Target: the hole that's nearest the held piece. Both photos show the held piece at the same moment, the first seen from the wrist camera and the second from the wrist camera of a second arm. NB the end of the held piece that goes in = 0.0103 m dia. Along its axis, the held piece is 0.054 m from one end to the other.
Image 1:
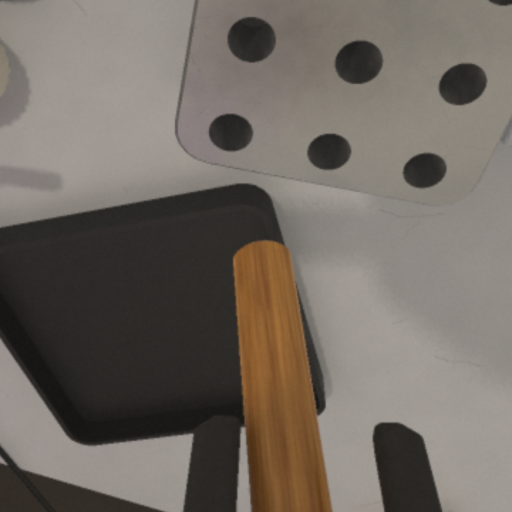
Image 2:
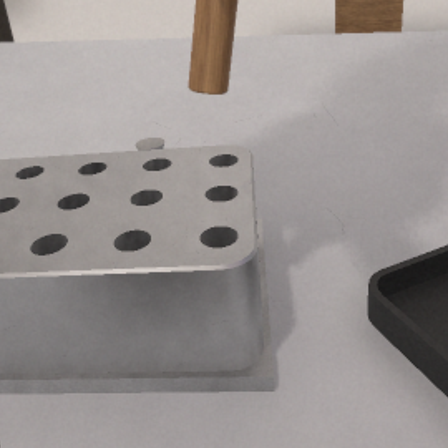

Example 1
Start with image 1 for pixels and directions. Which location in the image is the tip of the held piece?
(261, 255)
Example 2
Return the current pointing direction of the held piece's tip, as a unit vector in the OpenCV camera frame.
[-0.10, -0.66, 0.75]
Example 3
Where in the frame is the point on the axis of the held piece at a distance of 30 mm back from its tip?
(283, 439)
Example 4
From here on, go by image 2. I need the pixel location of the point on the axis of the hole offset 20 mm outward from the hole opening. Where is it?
(212, 171)
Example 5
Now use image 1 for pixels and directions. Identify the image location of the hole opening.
(230, 132)
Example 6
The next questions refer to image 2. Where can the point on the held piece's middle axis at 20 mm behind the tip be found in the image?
(215, 10)
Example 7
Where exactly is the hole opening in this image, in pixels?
(219, 236)
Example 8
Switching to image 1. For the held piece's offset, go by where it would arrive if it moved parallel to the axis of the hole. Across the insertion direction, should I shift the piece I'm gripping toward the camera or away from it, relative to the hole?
I should shift it toward the camera.
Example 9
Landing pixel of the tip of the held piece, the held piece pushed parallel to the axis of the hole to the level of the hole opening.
(264, 140)
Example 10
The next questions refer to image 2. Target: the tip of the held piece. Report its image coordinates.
(207, 91)
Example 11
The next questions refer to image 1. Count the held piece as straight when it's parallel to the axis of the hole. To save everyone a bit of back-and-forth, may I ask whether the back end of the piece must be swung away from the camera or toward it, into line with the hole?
Toward
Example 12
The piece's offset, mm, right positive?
8 mm
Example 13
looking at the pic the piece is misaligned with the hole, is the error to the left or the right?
to the right
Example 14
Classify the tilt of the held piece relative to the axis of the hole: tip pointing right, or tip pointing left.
left
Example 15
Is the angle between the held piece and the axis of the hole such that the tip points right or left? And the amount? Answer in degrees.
left, 8°
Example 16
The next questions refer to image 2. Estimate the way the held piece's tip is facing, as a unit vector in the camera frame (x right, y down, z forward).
[-0.09, 0.96, 0.28]
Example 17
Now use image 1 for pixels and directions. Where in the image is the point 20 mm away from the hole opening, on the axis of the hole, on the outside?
(224, 183)
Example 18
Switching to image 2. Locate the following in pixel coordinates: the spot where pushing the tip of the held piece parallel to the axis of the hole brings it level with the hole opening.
(220, 220)
